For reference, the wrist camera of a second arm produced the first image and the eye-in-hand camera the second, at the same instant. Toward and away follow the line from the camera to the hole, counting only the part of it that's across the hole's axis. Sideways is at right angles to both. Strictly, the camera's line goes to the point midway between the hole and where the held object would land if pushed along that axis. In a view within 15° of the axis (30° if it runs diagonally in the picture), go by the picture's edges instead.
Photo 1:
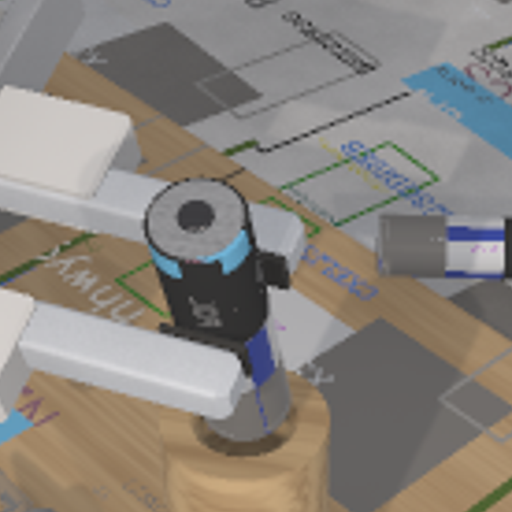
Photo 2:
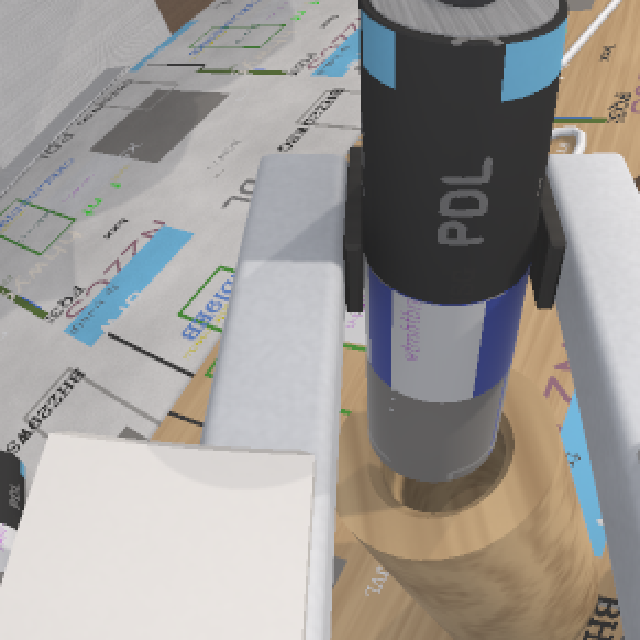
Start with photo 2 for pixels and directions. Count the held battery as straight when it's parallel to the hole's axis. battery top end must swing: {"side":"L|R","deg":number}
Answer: {"side":"L","deg":17}
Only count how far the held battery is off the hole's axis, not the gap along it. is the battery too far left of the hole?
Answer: no
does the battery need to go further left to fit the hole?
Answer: yes
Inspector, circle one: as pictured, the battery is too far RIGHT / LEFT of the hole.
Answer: Right
